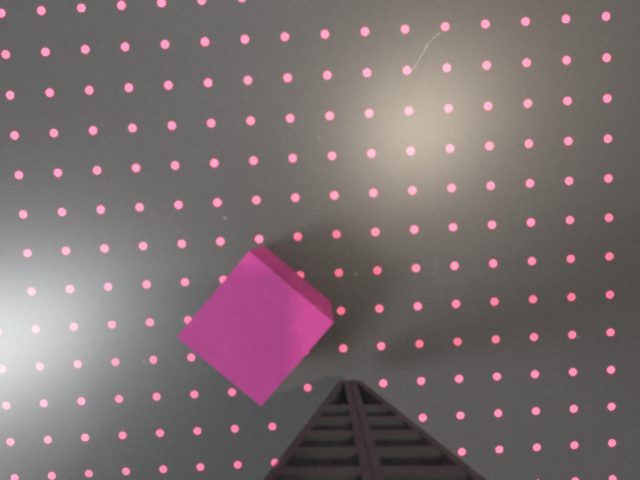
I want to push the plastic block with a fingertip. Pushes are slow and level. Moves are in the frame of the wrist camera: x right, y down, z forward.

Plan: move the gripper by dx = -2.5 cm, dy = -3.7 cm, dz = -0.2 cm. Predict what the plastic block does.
It slides, and turns counterclockwise by about 45° (seen from above).
